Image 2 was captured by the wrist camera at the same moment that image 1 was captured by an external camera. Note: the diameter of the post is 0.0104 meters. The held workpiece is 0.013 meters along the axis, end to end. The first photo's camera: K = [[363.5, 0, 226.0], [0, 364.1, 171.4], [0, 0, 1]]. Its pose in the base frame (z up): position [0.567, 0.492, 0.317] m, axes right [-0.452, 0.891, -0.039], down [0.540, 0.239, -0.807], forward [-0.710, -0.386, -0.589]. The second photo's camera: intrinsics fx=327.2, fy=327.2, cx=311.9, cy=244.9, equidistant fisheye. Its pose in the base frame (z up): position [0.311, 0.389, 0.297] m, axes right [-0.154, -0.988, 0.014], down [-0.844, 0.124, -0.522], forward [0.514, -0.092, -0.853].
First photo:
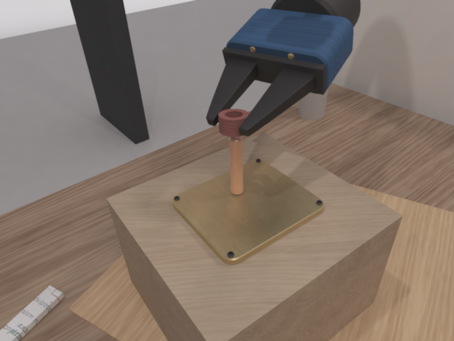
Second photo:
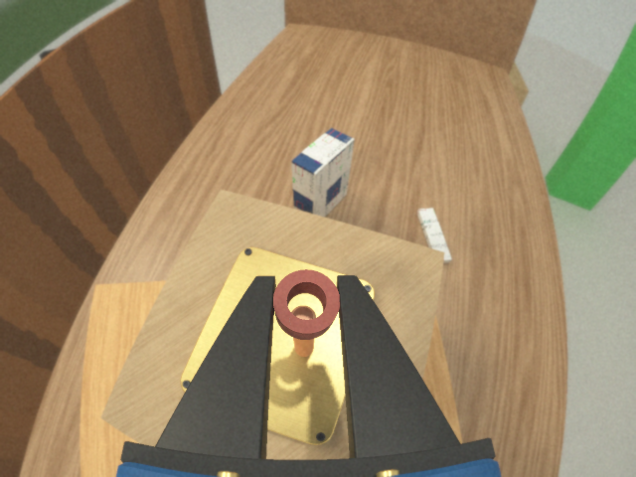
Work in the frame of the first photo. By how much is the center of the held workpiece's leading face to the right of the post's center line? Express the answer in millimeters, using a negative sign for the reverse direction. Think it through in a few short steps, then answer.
Leading end at (234, 130), post at (235, 137)
Gap along the axis ≈ 5.7 mm
Pushed straight on, it lands at (234, 137)
Its miss has a component of 1.3 px left
Scale that way ≈ 1.31 px/mm
Offset = 1.3 / 1.31 = 1.0 mm
Final answer: -1.0
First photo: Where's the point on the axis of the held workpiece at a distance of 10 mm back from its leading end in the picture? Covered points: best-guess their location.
(233, 118)
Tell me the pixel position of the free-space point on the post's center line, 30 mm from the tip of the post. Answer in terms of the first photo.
(234, 101)
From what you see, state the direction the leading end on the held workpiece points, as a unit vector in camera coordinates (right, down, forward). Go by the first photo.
[0.02, 0.86, 0.50]
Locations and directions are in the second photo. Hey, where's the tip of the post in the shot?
(303, 316)
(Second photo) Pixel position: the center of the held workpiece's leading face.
(305, 310)
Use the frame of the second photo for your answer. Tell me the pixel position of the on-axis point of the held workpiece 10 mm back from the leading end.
(306, 303)
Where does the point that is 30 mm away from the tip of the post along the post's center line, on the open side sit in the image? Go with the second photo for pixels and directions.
(301, 284)
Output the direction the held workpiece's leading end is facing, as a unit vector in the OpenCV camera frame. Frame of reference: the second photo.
[-0.06, 0.44, 0.90]
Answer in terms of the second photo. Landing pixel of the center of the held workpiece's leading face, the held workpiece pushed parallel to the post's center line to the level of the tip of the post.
(305, 315)
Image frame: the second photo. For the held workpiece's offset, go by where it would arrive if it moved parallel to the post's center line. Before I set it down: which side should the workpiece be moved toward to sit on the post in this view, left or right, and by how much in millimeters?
Left, 0.9 millimeters
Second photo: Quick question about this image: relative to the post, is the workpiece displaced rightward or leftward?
It's displaced rightward.
